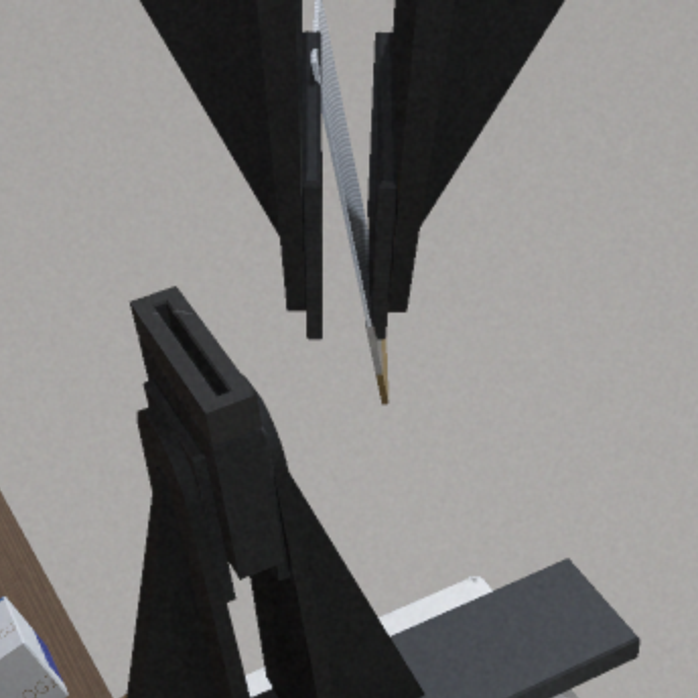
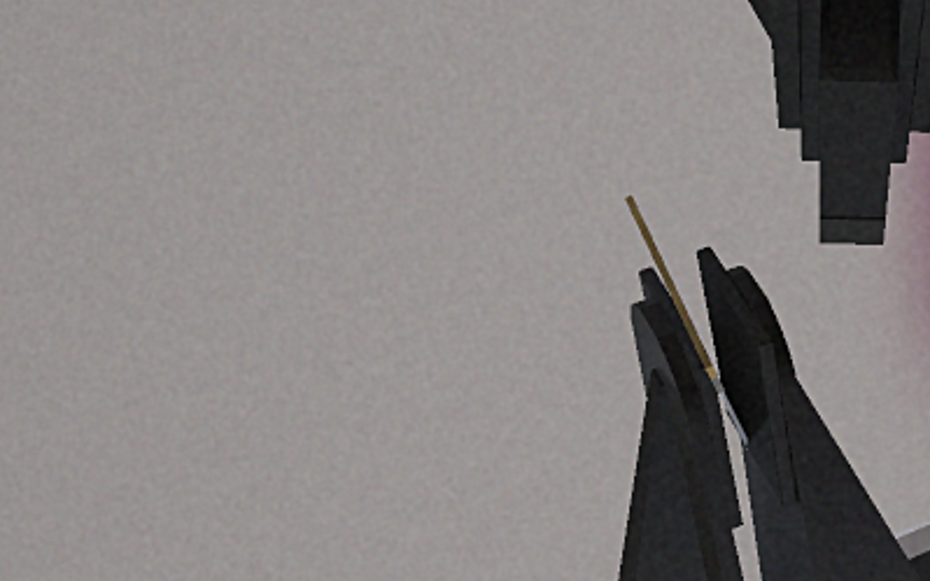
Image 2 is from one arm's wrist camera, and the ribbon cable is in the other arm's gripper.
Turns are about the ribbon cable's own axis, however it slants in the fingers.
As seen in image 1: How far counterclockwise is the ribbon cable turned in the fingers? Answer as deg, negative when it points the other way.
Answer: -1

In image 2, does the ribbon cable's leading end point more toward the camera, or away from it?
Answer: toward
